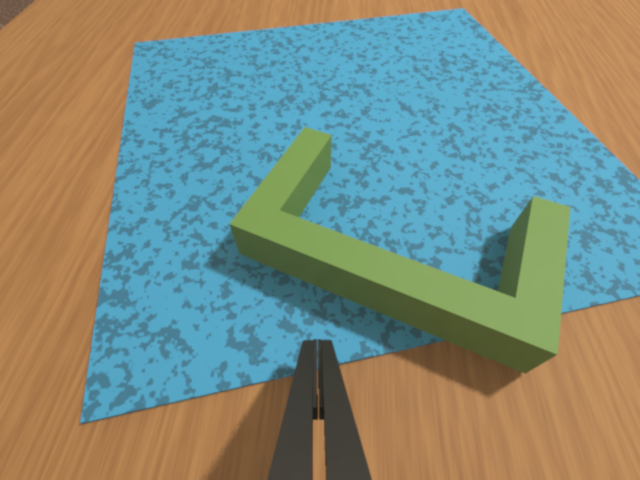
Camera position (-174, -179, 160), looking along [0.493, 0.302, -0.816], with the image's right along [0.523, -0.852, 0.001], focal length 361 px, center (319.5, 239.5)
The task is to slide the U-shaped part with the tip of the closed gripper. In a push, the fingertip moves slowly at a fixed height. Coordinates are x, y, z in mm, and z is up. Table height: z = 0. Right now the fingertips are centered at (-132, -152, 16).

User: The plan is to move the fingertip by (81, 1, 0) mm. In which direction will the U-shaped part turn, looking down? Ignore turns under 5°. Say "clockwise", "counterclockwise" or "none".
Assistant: clockwise

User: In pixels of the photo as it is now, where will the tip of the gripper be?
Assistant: (397, 212)

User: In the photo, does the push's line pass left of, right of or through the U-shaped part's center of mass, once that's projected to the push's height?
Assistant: Left of it
